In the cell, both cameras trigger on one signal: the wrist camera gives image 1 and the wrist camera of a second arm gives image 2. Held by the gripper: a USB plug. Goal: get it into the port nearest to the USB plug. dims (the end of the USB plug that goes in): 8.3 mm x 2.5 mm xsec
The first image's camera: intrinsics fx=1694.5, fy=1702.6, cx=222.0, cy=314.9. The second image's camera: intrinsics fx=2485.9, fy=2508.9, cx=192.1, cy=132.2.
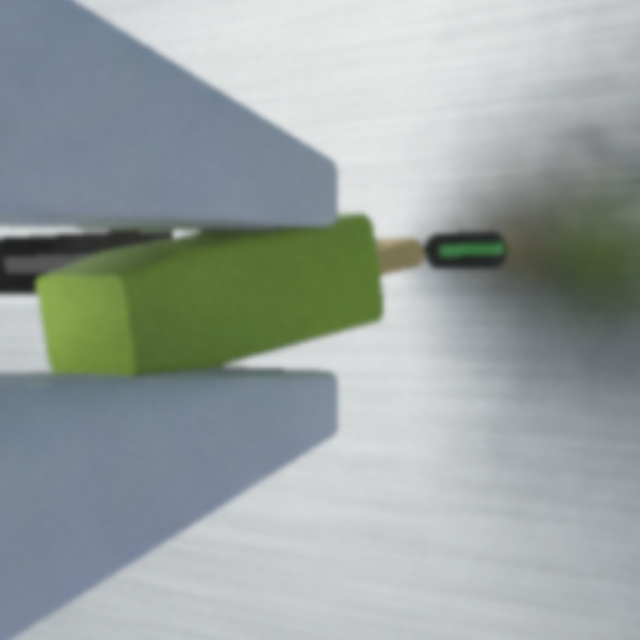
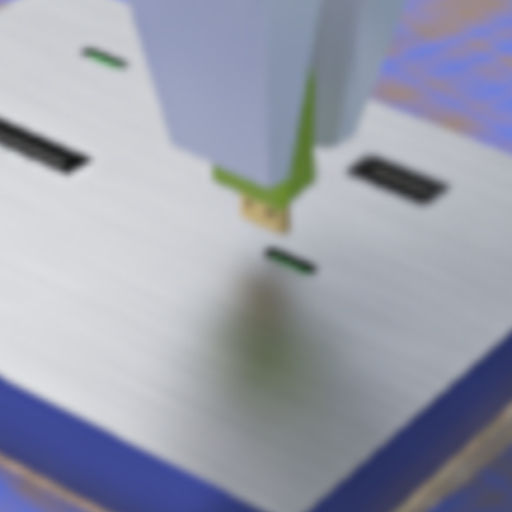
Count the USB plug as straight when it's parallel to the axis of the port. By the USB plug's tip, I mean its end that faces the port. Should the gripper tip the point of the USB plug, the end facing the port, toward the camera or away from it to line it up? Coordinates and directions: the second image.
Toward the camera
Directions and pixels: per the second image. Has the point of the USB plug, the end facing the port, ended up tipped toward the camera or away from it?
Away from it
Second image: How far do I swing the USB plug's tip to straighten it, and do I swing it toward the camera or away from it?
4°, toward the camera
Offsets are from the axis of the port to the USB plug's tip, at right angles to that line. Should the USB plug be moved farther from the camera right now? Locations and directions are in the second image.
No
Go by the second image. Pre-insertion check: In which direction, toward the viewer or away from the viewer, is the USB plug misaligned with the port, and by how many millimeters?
Away from the viewer, 3 mm
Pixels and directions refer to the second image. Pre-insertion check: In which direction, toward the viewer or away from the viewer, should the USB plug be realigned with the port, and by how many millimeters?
Toward the viewer, 3 mm
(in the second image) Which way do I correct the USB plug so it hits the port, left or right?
right
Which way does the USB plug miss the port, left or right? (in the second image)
left
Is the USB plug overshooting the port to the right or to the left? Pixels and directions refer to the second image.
left
